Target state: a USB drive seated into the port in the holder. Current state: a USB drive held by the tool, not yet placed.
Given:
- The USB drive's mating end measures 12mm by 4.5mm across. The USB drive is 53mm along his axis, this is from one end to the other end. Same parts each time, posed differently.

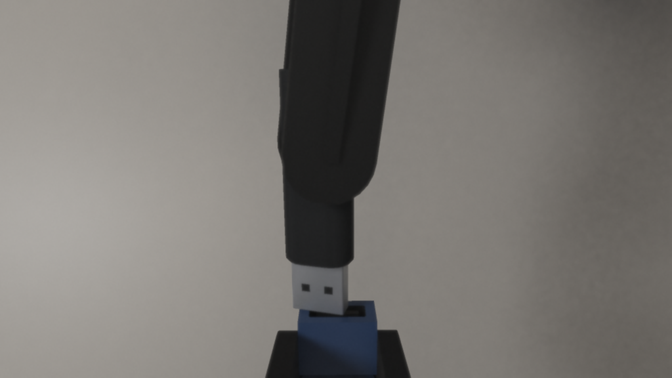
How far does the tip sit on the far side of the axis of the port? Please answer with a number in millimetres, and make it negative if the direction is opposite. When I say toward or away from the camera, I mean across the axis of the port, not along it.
2

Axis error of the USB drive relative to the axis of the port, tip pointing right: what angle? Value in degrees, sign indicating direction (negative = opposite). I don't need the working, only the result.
0

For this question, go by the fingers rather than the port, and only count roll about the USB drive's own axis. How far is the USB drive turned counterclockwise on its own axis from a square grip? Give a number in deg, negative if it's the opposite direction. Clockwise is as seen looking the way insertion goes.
-26

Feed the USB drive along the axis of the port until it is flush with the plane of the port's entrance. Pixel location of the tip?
(320, 308)

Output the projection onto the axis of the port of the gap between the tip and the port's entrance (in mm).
0 mm

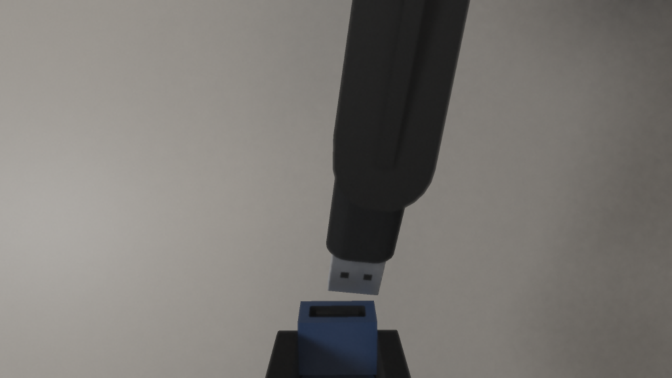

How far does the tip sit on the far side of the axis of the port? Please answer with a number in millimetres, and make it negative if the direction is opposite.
7

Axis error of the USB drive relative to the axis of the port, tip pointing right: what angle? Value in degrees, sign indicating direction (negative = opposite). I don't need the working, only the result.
-7

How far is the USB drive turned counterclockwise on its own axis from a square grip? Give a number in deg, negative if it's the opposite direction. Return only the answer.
1

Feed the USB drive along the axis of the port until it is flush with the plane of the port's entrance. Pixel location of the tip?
(352, 296)

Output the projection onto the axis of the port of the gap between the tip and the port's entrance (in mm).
3 mm

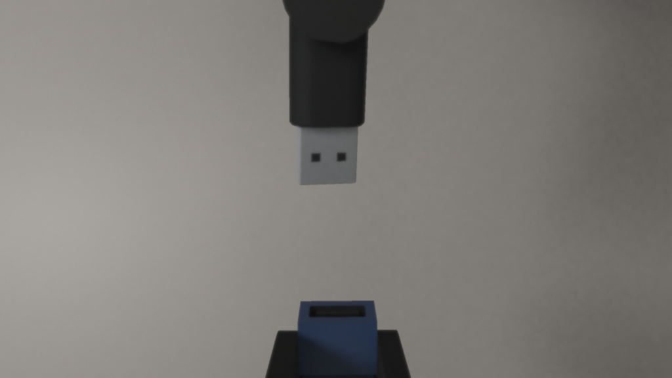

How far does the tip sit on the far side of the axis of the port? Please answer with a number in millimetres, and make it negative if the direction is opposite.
0

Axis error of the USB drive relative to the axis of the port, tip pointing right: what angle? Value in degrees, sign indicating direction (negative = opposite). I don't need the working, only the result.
-2

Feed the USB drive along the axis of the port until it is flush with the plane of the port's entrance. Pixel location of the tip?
(327, 311)

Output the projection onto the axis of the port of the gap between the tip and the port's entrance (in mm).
30 mm

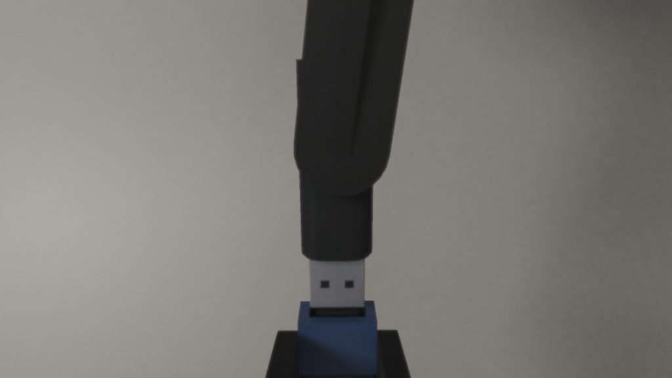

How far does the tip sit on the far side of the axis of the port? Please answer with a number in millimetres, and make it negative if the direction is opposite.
0

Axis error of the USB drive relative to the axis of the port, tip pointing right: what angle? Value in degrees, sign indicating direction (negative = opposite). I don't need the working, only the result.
0

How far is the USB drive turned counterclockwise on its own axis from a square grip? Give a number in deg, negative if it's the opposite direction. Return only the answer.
0

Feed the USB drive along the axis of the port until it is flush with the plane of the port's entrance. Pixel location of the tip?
(337, 311)

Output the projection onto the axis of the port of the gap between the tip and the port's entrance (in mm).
2 mm

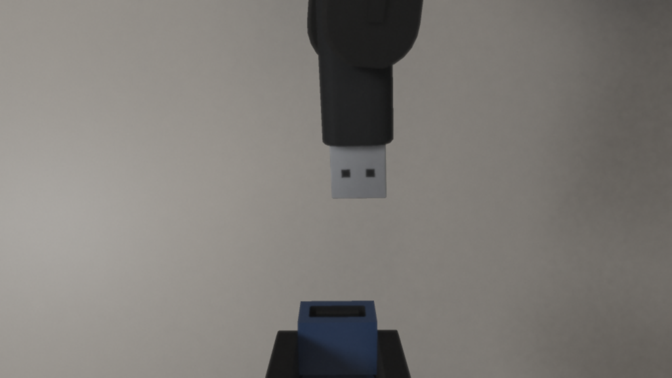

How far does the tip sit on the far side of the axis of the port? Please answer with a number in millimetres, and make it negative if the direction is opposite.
6

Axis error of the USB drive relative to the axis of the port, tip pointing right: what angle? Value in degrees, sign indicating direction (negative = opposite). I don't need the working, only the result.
2

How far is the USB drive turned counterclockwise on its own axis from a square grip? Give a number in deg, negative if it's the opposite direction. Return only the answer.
-19

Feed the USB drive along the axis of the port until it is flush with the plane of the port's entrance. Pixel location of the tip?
(358, 299)

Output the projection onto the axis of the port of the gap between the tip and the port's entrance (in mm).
25 mm

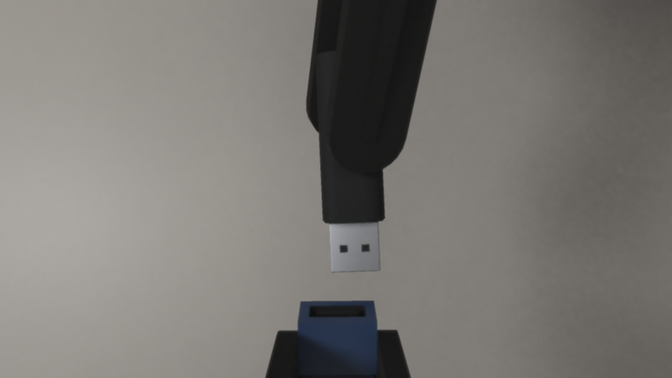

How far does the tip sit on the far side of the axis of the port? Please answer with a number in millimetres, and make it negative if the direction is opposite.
12

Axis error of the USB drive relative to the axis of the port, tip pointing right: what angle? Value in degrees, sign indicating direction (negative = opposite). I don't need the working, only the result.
2

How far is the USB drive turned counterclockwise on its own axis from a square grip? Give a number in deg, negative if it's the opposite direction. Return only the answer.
-19

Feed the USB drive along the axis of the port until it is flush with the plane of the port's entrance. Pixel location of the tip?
(355, 287)

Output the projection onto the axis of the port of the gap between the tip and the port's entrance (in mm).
5 mm

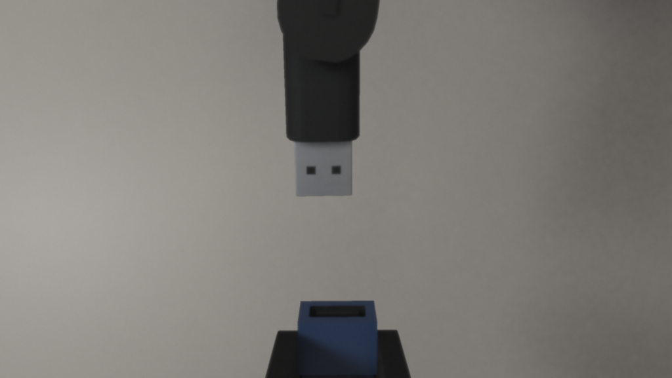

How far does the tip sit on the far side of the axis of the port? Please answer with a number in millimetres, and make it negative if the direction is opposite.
3

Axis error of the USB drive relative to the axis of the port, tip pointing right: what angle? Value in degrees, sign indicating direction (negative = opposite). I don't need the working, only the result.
0

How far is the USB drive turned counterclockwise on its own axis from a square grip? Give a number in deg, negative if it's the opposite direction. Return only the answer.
0

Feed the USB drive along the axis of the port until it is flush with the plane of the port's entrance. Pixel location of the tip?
(325, 304)

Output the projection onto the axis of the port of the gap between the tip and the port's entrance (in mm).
27 mm
